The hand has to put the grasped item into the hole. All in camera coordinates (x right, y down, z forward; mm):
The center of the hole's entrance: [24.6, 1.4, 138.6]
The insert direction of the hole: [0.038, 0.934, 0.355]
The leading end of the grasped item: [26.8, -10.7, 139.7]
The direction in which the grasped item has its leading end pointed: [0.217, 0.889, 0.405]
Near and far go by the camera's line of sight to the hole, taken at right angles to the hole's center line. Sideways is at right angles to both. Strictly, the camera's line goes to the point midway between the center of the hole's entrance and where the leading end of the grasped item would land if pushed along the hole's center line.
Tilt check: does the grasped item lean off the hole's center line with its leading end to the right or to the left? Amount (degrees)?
10 degrees right

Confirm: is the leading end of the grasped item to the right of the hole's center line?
yes

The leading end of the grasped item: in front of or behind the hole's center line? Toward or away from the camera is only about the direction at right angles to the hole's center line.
behind

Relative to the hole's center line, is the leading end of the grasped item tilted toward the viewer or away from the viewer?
away
